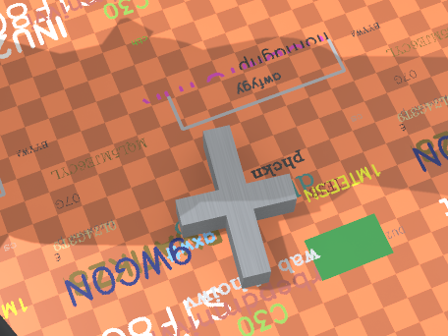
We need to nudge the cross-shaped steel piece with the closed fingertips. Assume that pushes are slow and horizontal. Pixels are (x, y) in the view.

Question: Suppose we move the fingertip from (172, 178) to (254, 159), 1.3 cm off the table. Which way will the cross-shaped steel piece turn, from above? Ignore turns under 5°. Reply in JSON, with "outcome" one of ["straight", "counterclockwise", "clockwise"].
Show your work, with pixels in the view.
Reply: In the view, it goes mostly right.
The center of mass is at (235, 205).
The push's line passes above the center of mass.
Pushing right, above the center of mass, turns it clockwise.
Answer: {"outcome": "clockwise"}
